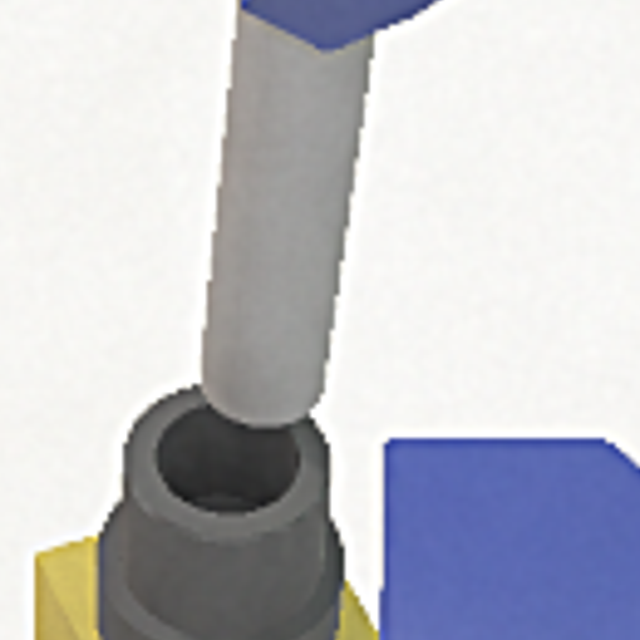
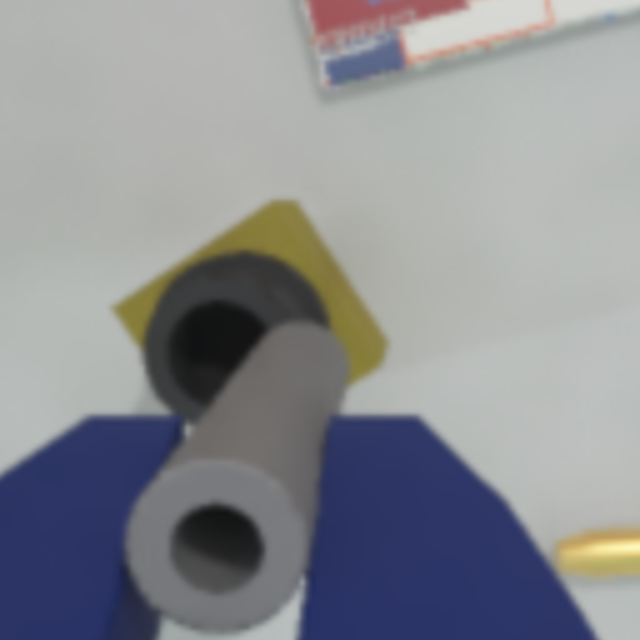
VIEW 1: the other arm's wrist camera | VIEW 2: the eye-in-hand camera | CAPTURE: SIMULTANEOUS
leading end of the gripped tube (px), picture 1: (261, 378)
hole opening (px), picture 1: (228, 457)
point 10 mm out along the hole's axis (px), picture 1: (233, 379)
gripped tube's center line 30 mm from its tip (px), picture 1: (294, 120)
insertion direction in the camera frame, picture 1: [-0.08, 0.60, 0.80]
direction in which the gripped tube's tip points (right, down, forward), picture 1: [-0.11, 0.61, 0.78]
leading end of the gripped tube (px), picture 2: (300, 369)
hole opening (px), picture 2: (221, 355)
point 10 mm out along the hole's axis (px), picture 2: (206, 365)
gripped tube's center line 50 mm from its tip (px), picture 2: (255, 466)
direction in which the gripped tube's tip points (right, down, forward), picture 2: [-0.04, -0.24, 0.97]
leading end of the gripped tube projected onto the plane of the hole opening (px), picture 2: (301, 369)
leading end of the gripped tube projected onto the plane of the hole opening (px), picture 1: (261, 381)

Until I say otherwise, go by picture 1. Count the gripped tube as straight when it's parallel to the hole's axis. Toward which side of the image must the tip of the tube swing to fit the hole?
Right

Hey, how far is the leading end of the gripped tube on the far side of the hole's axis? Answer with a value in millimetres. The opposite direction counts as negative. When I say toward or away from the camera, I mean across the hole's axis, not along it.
8.7

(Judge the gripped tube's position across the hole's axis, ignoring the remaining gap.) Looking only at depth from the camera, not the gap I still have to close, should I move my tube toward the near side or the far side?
Toward the near side.
